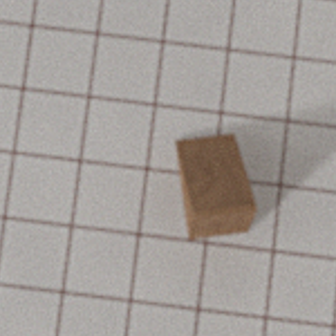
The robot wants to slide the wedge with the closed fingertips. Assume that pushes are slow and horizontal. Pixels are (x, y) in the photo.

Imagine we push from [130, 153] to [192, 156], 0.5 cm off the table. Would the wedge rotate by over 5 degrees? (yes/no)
yes
